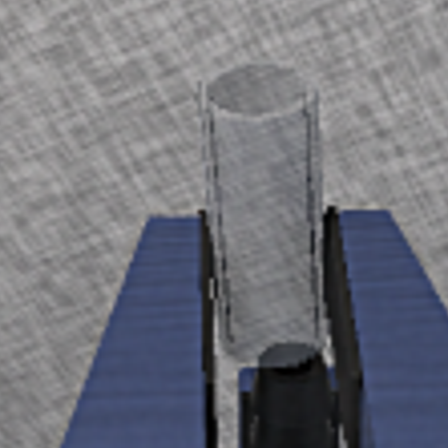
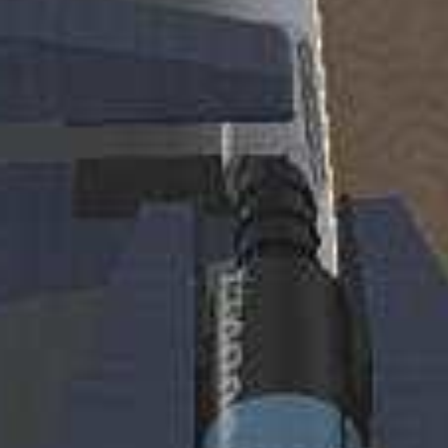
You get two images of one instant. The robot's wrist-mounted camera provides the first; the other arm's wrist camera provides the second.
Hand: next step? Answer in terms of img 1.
Tilt the held tube's tail end 3° right, pivoting on its leading end. Move the held tube 2.3 mm right. Then push it straight on.
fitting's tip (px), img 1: (292,362)
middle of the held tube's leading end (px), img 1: (273,333)
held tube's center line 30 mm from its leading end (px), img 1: (259,131)
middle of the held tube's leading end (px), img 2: (275,179)
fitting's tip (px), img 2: (275,185)
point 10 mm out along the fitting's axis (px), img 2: (274,143)
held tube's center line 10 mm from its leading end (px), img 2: (273,141)
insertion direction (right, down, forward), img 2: [-0.03, 0.53, -0.85]
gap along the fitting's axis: 4.7 mm
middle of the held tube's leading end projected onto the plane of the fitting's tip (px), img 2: (276,199)
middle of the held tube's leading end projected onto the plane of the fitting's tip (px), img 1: (274,362)

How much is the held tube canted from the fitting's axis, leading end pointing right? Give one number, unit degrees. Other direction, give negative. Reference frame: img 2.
1

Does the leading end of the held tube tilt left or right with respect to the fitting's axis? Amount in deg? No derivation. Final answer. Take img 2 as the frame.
right, 1°

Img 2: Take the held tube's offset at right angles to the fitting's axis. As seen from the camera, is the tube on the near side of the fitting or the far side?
far
